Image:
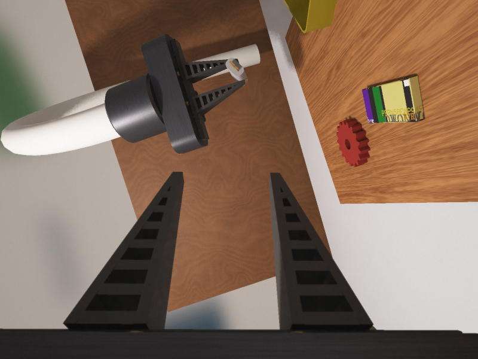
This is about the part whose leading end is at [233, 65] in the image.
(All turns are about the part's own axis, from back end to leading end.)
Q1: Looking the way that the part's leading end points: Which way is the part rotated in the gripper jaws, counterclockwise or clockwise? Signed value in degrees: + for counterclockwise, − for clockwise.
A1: -28.5
